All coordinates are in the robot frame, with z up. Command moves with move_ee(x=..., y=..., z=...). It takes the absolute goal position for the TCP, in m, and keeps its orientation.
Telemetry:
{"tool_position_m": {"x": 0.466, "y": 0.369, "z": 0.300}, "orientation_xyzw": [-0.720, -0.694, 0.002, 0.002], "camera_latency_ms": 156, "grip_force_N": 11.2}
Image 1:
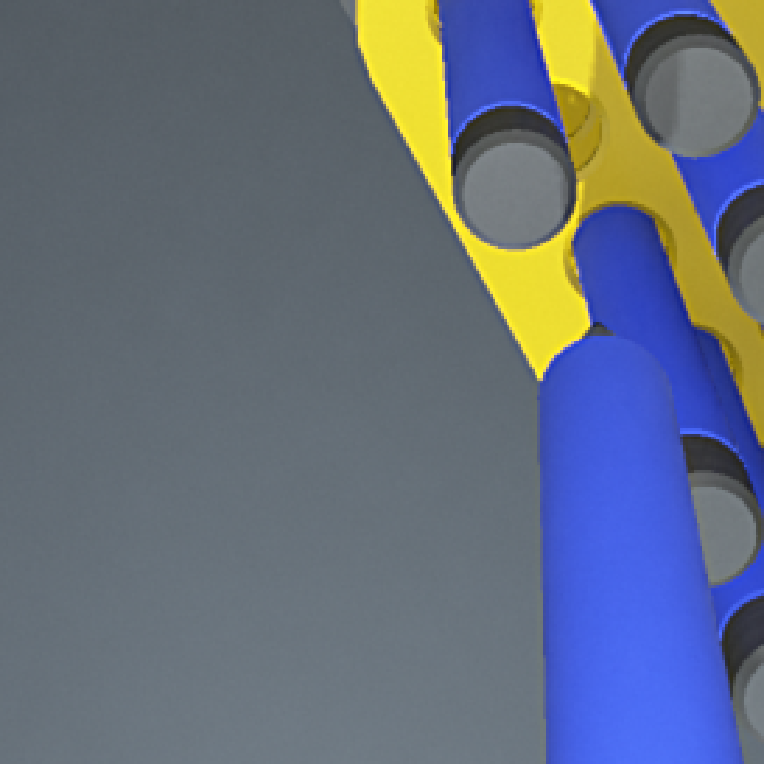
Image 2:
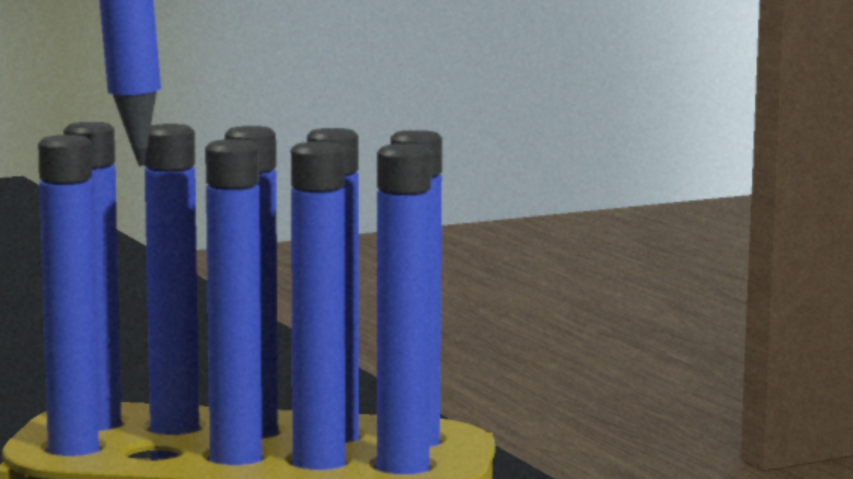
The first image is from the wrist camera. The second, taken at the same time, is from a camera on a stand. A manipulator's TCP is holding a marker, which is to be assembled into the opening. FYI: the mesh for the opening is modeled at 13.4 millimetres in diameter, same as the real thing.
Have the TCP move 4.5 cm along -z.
move_ee(x=0.466, y=0.369, z=0.255)
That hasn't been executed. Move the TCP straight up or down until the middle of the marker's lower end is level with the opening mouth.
move_ee(x=0.466, y=0.369, z=0.233)
